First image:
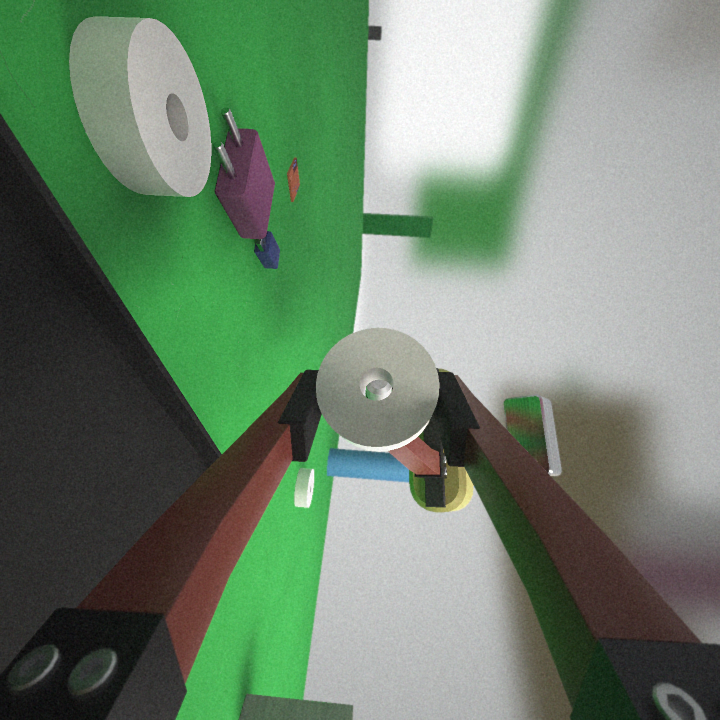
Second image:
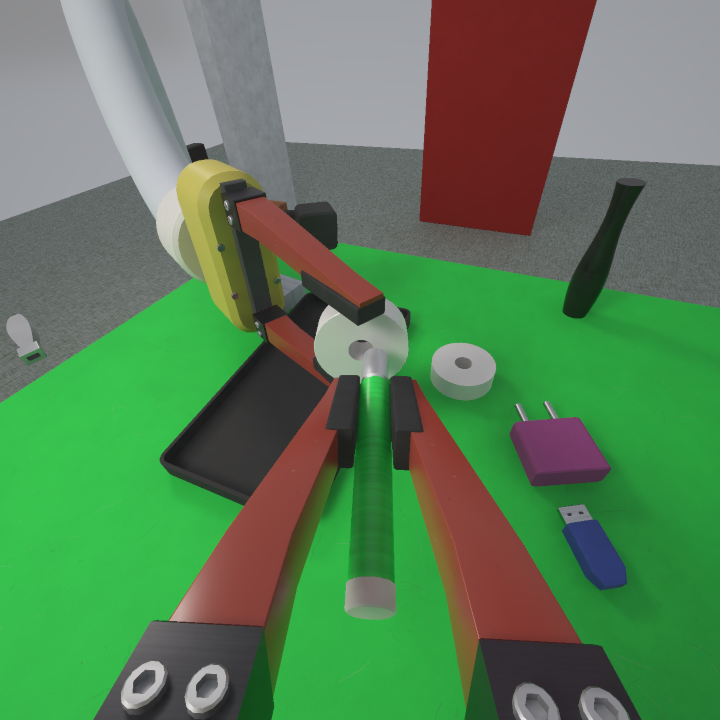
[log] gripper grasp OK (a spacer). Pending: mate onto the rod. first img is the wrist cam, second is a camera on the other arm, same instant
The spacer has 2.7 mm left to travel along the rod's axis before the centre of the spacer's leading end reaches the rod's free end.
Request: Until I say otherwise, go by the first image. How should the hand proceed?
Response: Tilt the spacer's back end 3° to the right, pivoting on its leading end. Shift the spacer 6.8 mm away from the viewer. Then push it straight on.
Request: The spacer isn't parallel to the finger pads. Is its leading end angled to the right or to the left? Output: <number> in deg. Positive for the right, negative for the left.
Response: +3
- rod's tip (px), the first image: (379, 380)
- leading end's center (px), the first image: (378, 394)
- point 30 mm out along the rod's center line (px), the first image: (379, 353)
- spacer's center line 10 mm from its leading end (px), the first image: (377, 387)
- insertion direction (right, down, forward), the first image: [0.04, 0.36, 0.93]
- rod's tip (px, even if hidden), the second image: (375, 354)
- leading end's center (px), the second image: (361, 350)
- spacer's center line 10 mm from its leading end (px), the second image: (361, 338)
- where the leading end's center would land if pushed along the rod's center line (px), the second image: (361, 354)
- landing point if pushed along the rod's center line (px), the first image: (378, 396)
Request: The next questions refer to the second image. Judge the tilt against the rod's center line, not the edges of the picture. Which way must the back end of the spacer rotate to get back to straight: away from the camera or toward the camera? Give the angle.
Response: Toward the camera, 4°
